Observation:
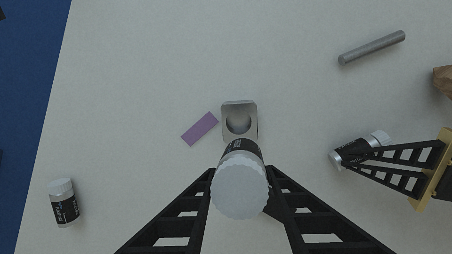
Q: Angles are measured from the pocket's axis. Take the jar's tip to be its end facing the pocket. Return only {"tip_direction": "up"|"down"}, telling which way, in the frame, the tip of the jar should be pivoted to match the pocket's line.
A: {"tip_direction": "up"}
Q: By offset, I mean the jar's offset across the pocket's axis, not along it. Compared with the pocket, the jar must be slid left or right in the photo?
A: Left
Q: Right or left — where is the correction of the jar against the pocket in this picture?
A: Left
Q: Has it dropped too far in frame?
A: Yes
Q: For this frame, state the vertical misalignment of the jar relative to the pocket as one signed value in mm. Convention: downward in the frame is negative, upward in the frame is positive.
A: -6.0 mm
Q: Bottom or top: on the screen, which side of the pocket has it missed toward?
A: bottom
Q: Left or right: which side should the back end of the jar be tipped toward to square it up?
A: Right
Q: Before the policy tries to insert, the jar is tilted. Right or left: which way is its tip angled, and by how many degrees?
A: Right, 3 degrees
